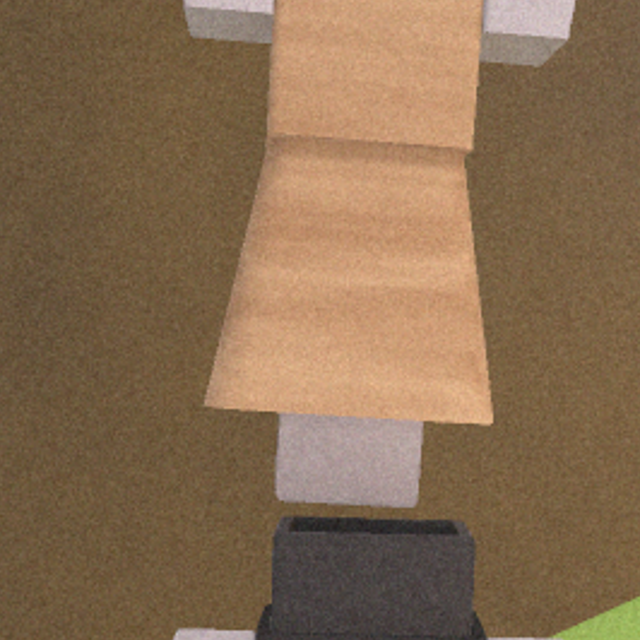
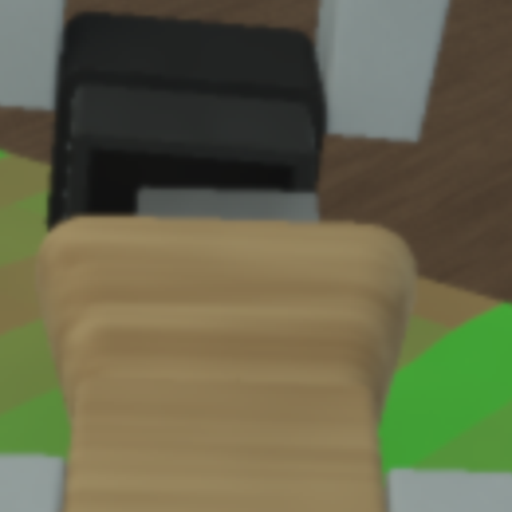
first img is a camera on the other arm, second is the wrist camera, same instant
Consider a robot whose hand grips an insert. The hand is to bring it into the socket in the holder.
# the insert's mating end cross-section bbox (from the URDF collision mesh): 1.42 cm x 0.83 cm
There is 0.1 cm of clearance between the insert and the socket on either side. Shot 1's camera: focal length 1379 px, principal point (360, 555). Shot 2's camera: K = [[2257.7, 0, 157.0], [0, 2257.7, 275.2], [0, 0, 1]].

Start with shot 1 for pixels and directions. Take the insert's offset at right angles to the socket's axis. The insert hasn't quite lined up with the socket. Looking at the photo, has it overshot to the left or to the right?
It has overshot to the left.
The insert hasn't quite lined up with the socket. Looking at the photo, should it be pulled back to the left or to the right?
It should be pulled back to the right.
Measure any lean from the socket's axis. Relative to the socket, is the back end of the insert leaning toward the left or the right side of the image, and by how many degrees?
Toward the right side, 2 degrees
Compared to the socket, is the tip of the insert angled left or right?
Left.
